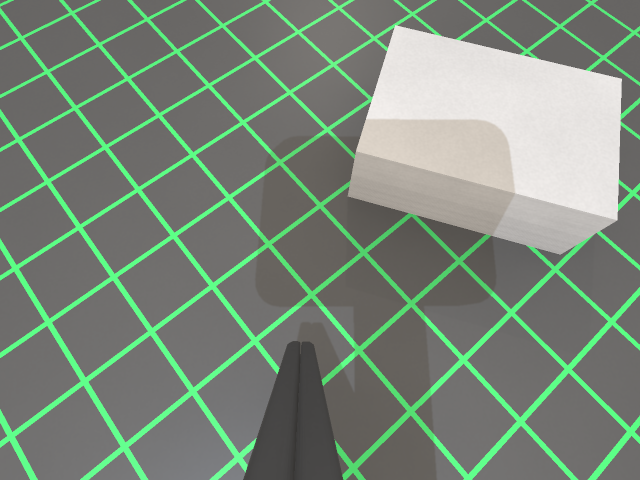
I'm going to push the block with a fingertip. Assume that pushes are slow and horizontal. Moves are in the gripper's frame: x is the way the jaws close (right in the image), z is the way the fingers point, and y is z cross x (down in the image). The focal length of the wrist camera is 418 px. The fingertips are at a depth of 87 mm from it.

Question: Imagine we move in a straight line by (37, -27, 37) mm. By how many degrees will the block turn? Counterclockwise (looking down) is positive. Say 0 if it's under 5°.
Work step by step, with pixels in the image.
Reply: The push goes from (300, 359) to (453, 173).
In the image, it goes mostly up.
The center of mass is at (478, 140).
The push's line passes through the center of mass.
Pushing up, through the center of mass, slides it with almost no turn.
Answer: 0

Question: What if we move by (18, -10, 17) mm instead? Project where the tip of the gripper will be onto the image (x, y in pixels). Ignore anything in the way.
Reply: (380, 273)

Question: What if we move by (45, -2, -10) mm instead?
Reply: (540, 396)
